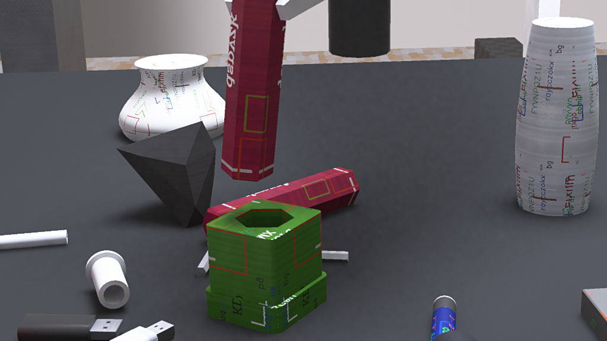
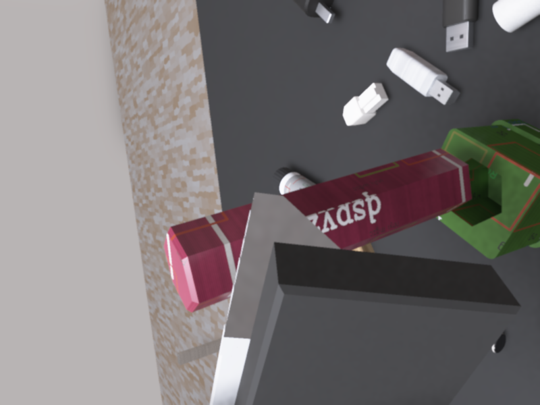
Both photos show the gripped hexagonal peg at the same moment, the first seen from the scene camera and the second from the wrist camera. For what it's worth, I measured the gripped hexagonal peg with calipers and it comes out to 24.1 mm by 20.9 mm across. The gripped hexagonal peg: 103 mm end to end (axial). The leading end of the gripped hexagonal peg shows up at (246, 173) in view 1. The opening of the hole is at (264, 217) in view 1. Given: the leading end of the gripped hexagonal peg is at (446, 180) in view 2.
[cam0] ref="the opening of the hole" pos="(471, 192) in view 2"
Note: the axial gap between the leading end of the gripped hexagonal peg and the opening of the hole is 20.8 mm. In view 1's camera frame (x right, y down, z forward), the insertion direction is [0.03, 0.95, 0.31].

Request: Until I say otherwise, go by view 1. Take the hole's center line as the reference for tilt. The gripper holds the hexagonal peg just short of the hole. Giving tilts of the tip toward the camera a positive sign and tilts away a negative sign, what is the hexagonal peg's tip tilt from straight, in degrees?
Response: -4°
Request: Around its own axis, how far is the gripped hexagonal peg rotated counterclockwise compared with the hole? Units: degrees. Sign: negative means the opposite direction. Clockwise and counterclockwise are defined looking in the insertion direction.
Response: 1
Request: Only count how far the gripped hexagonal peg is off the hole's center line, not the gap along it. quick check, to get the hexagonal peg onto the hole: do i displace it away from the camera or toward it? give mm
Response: toward the camera, 4.6 mm
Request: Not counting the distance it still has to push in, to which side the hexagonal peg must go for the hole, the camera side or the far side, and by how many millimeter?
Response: To the camera side, 4.6 mm.
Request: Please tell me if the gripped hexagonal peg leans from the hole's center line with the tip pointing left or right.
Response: Left
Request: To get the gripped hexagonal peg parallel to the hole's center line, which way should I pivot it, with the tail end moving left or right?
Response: Left
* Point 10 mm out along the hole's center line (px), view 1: (263, 197)
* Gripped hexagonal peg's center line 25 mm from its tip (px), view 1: (250, 122)
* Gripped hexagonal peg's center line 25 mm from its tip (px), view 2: (396, 197)
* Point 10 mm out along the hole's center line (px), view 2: (456, 195)
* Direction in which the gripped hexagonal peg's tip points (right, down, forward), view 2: [0.87, -0.26, 0.43]
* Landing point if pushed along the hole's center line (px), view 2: (480, 173)
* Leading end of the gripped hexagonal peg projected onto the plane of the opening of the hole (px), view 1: (248, 215)
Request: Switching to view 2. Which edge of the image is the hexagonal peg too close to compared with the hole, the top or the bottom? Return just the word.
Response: top
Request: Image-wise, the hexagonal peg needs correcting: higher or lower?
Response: Lower
